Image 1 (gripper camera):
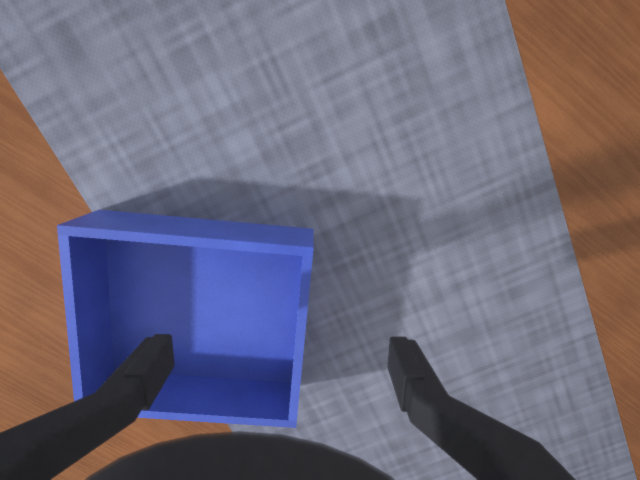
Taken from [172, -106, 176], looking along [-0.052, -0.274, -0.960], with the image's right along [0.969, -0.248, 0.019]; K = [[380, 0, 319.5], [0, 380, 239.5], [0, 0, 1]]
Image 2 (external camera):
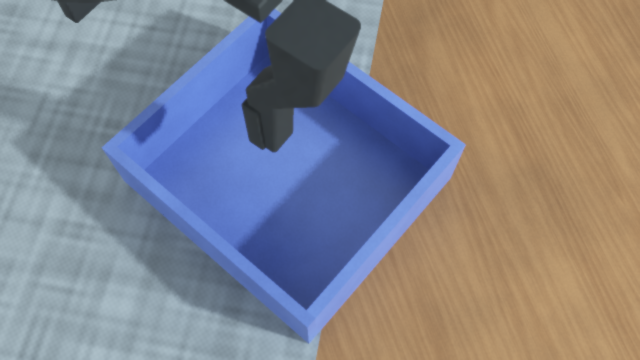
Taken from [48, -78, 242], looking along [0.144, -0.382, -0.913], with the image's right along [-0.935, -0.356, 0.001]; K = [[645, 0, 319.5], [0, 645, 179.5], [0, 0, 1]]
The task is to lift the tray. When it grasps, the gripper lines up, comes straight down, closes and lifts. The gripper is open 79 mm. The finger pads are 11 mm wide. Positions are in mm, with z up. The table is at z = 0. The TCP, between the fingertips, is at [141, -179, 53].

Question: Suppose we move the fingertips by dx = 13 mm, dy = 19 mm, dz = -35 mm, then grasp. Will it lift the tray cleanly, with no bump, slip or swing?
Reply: Yes
